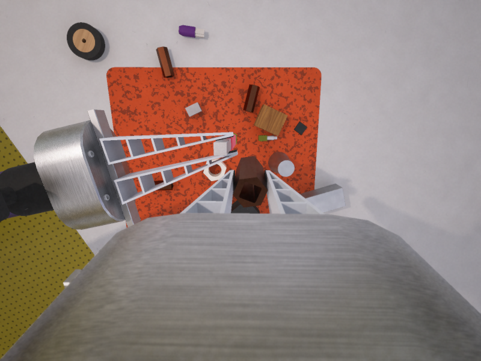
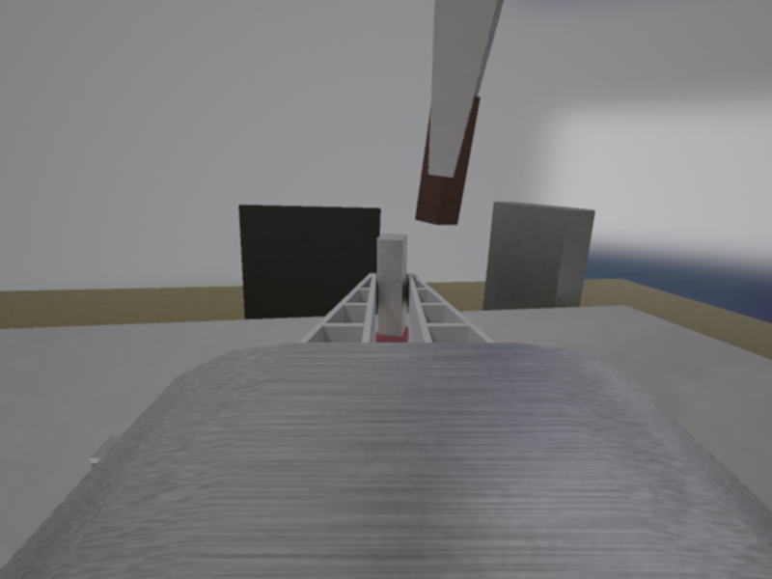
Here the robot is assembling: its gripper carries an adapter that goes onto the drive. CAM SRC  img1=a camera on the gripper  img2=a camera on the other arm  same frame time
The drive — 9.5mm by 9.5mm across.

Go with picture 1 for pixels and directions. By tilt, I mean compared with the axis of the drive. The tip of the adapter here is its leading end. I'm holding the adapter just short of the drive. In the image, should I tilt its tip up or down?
Down
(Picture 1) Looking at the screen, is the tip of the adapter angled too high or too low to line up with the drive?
Too high
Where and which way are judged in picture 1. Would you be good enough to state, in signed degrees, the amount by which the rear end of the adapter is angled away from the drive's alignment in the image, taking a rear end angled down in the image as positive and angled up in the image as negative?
+7°
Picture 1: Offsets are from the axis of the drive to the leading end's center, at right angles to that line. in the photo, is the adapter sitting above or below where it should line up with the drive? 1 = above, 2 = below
2
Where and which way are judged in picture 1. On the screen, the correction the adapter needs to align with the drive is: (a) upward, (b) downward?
(a) upward
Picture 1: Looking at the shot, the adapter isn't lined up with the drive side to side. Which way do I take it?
Left
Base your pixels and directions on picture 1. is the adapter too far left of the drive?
no
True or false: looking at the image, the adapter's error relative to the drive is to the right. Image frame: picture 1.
True
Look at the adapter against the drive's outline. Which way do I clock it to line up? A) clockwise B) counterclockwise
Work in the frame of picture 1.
B
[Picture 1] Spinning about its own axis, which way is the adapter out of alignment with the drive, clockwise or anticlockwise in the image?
It's out clockwise.
